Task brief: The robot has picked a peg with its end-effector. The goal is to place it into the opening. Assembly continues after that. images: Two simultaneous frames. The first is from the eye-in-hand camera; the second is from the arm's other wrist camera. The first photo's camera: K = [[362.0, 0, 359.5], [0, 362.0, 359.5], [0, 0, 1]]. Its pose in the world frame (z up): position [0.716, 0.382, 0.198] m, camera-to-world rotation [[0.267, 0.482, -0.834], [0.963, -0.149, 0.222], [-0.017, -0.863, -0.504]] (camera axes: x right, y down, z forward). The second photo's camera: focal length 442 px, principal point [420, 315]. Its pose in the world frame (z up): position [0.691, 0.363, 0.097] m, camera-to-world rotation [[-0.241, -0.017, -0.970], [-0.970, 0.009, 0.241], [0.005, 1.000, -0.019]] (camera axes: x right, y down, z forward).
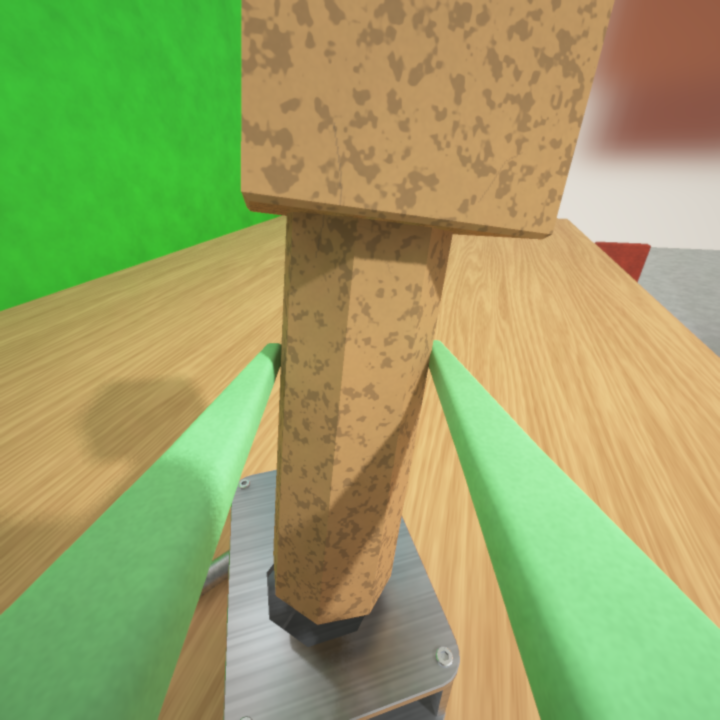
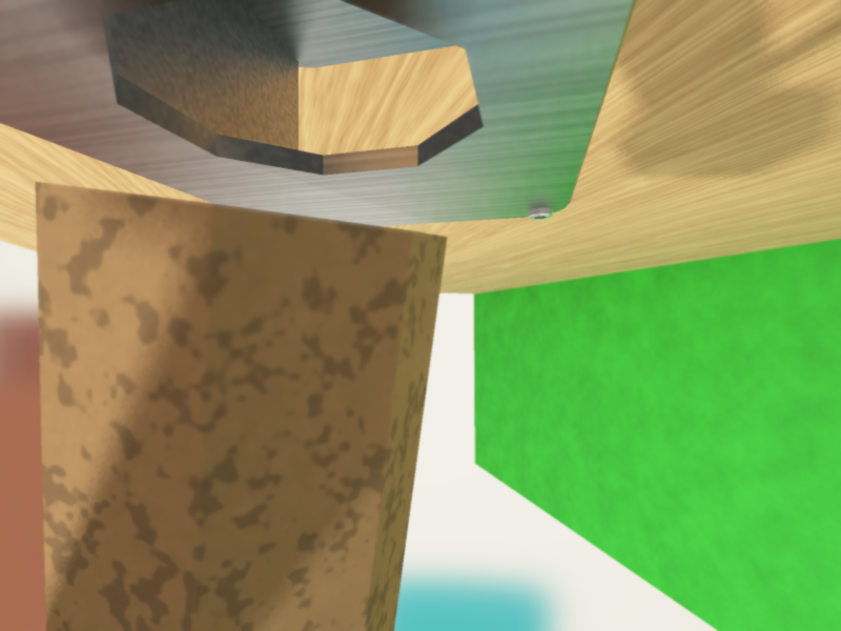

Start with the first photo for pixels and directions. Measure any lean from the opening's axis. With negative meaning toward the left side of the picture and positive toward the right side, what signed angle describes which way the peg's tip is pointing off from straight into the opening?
-9°
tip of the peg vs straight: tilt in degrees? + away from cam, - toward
-10°
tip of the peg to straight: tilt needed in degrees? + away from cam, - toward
+10°
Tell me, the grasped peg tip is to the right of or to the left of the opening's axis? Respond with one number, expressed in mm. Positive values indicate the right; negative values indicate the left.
3
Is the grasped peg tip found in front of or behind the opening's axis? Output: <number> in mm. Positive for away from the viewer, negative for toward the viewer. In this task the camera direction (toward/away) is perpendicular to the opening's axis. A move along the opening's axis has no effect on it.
-2
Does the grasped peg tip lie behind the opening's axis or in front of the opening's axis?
In front
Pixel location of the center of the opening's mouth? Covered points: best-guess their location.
[322, 579]
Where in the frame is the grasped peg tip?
[331, 564]
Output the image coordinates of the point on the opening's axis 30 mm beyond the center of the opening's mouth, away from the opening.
[314, 521]
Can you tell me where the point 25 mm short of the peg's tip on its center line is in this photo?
[338, 499]
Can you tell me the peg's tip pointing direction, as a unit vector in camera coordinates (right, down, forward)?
[-0.11, 0.94, 0.32]
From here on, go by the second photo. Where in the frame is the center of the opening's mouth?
[311, 115]
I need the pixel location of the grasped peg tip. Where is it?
[270, 213]
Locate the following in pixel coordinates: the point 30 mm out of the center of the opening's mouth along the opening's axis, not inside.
[311, 394]
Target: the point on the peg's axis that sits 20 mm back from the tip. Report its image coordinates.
[258, 396]
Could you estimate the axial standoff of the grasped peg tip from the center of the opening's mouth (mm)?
11 mm
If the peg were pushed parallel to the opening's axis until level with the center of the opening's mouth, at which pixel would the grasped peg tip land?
[270, 108]
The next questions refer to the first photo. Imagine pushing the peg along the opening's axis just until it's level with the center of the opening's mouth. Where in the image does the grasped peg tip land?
[333, 583]
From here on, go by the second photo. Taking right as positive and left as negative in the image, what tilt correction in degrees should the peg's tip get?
-4°
